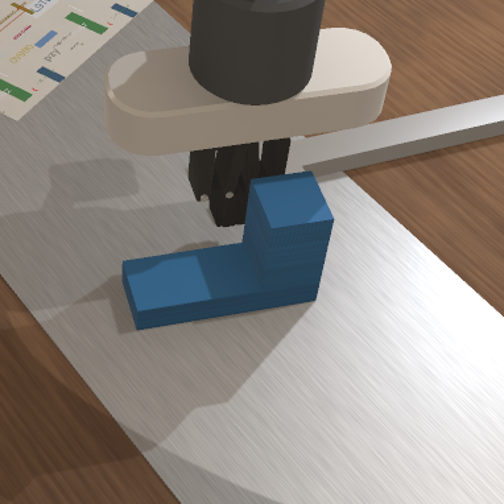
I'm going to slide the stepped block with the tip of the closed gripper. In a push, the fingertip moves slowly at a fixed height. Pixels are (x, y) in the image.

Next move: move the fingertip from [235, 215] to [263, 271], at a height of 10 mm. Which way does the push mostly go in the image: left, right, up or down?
down

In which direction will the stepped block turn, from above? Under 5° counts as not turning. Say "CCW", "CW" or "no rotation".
CW
